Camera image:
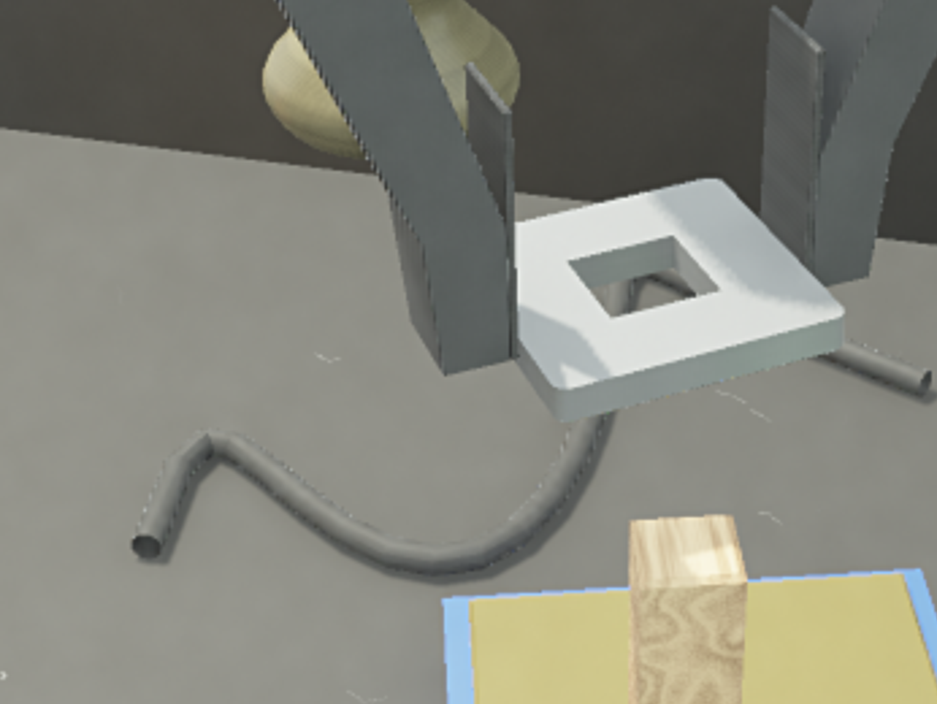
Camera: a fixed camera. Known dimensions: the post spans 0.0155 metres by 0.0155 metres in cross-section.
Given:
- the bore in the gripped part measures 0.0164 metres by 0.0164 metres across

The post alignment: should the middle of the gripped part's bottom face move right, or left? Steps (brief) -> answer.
Lower end at [644, 309], post at [688, 546]
Gap along the axis ≈ 37.3 mm
Pushed straight on, it lands at [641, 518]
Its miss has a component of 47.6 px left
Scale that way ≈ 6.73 px/mm
Offset = 47.6 / 6.73 = 7.1 mm
=> Right

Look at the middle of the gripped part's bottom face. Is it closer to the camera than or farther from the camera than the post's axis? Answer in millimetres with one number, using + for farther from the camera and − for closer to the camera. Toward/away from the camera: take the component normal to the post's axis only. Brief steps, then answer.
Lower end at [644, 309], post at [688, 546]
Gap along the axis ≈ 37.3 mm
Pushed straight on, it lands at [641, 518]
Its miss has a component of 27.0 px farther from the camera
Scale that way ≈ 4.25 px/mm
Offset = 27.0 / 4.25 = 6.4 mm
=> 6.4

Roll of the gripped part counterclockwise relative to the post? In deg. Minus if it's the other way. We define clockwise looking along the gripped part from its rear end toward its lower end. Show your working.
Across its lower end, its midline runs from [502, 345] to [779, 274]
Matched to the post, that would run from [493, 321] to [793, 297]
So it's rolled about 17° counterclockwise
=> 17
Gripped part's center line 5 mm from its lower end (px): [643, 278]
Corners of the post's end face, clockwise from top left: [638, 520], [727, 515], [739, 572], [647, 578]
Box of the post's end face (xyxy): [638, 515, 739, 578]
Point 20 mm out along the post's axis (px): [691, 437]
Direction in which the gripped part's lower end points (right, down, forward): [0.03, 0.82, 0.58]
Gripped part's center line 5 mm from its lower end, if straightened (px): [644, 278]
